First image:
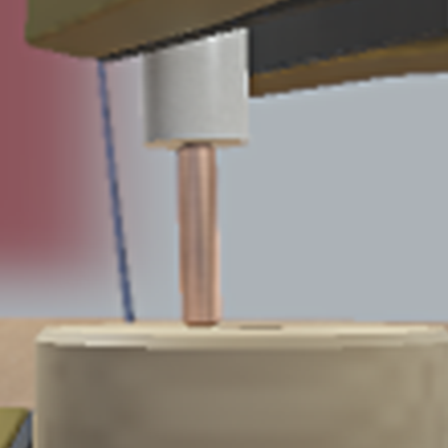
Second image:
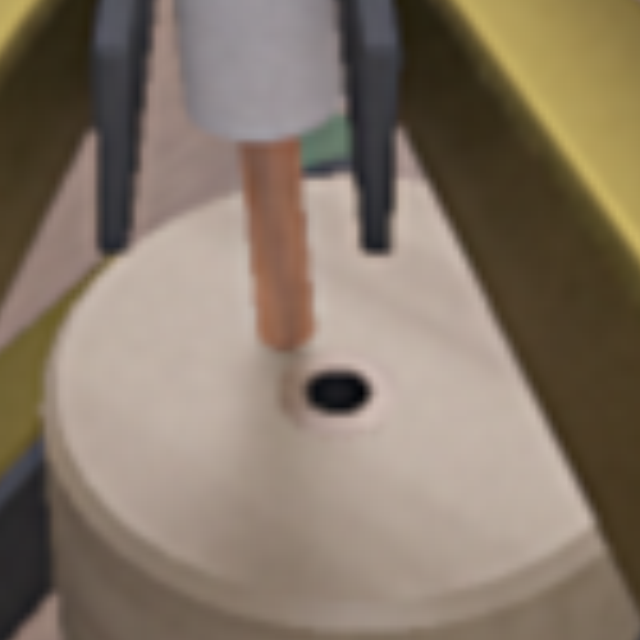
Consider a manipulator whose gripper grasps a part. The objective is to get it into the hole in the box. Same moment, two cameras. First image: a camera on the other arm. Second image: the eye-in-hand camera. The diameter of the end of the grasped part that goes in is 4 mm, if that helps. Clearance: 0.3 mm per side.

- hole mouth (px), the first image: (260, 329)
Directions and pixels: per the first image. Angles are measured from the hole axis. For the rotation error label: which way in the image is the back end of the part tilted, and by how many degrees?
Left, 1.9°
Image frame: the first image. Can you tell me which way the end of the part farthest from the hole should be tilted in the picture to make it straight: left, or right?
Right
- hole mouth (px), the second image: (338, 392)
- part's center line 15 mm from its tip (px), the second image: (268, 135)
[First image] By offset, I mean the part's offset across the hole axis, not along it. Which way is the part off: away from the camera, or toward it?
away
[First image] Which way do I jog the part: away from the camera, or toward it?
toward
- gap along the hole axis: 0.2 mm
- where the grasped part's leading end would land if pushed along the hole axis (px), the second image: (287, 340)
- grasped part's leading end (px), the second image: (287, 337)
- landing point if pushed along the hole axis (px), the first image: (201, 328)
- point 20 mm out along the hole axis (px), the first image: (260, 124)
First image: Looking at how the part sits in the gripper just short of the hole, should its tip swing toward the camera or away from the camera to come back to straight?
Its tip should swing 1.8° toward the camera.
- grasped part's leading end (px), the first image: (201, 326)
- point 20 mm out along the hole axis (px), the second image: (328, 108)
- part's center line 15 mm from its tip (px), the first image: (196, 174)
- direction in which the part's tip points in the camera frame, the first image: [0.03, 1.00, -0.05]
